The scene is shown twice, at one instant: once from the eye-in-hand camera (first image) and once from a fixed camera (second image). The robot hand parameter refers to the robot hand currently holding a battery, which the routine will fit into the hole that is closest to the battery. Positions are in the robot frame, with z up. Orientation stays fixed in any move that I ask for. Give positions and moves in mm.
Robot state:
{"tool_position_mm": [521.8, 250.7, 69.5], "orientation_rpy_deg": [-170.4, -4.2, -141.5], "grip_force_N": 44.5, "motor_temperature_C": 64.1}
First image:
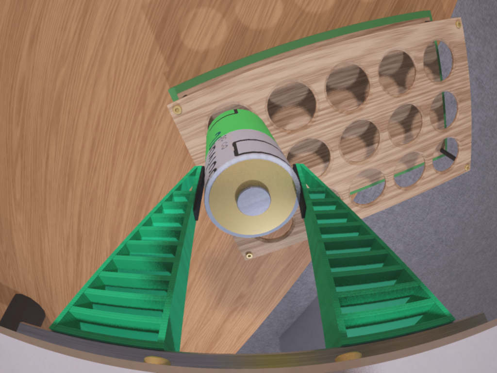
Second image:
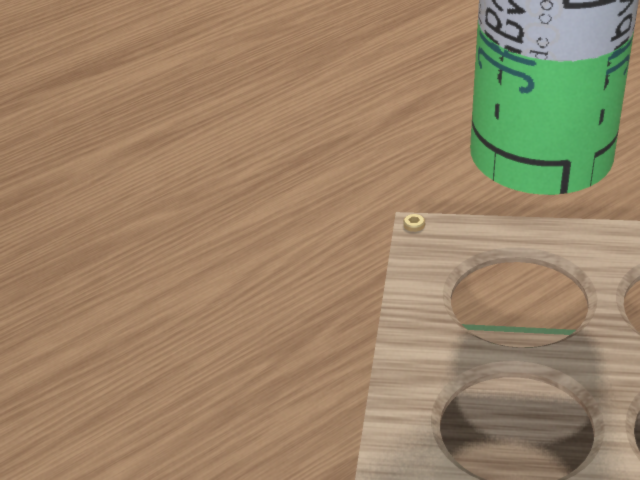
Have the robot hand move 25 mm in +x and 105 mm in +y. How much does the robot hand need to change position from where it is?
[25.0, 105.0, 0.0]
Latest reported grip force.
44.5 N
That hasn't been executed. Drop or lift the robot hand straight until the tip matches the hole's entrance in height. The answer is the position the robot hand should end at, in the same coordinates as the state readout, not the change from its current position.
[521.8, 250.7, 30.1]
